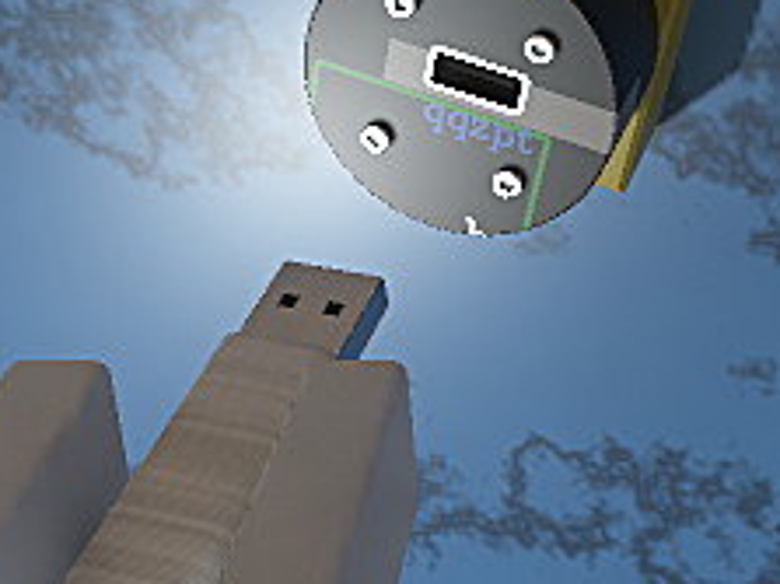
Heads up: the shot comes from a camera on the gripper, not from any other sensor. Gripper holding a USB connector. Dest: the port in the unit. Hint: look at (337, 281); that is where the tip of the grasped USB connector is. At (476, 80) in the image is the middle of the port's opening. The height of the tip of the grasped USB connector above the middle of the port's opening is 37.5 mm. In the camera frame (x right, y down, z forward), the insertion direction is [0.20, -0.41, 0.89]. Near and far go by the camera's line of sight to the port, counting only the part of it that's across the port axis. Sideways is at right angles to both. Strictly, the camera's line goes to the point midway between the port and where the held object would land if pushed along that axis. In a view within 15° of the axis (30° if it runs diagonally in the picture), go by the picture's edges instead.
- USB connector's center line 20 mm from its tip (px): (252, 422)
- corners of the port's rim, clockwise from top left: (436, 50), (524, 79), (516, 110), (430, 81)
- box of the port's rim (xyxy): [430, 50, 524, 110]
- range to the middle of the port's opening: 19.5 cm
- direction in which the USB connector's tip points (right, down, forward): [0.25, -0.62, 0.74]
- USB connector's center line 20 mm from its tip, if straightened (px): (255, 387)
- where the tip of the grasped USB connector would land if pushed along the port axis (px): (452, 134)
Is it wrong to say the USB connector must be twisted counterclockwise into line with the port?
Yes
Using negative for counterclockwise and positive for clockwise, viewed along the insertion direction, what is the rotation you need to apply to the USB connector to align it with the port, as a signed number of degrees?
+14°
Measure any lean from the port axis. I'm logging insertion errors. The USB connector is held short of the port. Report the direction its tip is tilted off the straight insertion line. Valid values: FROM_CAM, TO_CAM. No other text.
TO_CAM
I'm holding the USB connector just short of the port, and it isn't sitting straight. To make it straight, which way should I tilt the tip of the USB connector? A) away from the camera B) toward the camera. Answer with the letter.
A
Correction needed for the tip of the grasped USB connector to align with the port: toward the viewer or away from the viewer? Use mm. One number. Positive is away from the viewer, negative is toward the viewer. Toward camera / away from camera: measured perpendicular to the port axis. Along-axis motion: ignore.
-8.9
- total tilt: 15°
